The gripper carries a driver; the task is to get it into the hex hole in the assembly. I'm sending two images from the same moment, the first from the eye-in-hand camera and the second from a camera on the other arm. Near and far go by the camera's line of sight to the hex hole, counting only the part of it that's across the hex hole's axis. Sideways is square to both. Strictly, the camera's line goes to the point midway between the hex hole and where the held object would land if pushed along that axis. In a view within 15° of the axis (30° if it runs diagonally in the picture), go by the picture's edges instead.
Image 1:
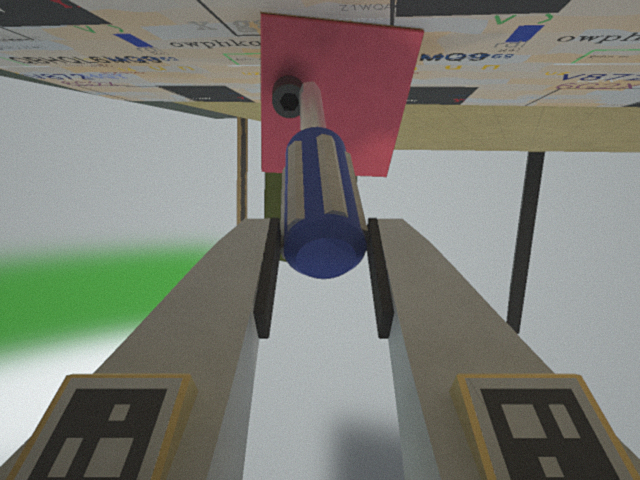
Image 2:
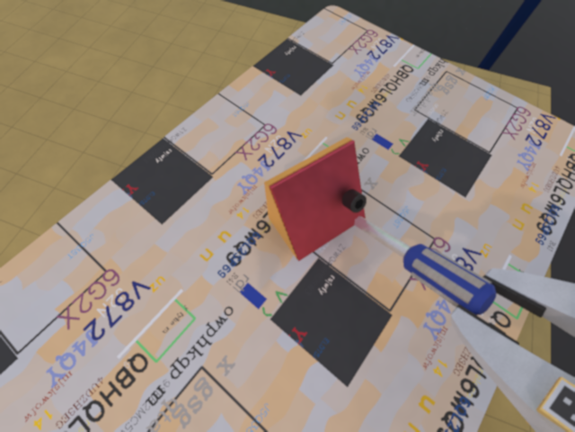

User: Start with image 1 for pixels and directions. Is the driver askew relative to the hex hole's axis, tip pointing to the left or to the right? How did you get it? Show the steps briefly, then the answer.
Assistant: Tip at (309, 90)
50 mm back along its center line: (315, 145)
If it were straight, that would be at (319, 142)
The difference has a component of 4.3 px to the left
At about 2.82 px/mm, that's 4.3 / 2.82 = 1.5 mm
Its rear end leans asin(1.5 / 50) = 2° that way, so its tip points to the right
Answer: Right
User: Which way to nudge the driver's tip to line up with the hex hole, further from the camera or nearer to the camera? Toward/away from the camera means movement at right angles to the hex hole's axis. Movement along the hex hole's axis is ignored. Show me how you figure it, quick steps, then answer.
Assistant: Image 1: tip at (309, 90), hex hole at (289, 102)
Image 2: tip at (358, 220), hex hole at (359, 204)
Let g be the gap along the axis, d the offset away from image 1's camera, and s the offset to the right in image 1
s ≈ 10.0 mm
In image 1 it looks -4.5 mm out along the axis: 0.36 g + 0.93 d - 0.07 s = -4.5
In image 2 it looks 6.9 mm out along the axis: 0.77 g - 0.58 d - 0.27 s = 6.9
Solving: g = 7.3 mm, d = -6.9 mm
Answer: Further
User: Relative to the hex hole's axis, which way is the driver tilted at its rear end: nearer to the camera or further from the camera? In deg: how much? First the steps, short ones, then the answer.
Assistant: If it were straight, the driver would be seen about 20° from end-on
It's seen about 21° from end-on
Its rear end leans 21 - 20 = 1° further from the camera, so its tip points nearer to the camera
Answer: Further, 1°
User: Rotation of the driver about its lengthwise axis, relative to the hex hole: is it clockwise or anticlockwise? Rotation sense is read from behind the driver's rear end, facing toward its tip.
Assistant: Anticlockwise
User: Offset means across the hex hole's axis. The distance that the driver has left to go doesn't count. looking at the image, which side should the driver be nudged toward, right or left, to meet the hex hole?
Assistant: left
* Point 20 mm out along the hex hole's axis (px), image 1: (290, 119)
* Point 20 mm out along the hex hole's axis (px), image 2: (376, 214)
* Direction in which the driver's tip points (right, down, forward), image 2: [-0.50, -0.42, 0.76]
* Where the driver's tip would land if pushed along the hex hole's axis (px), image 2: (352, 216)
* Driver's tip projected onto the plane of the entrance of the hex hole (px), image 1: (308, 85)
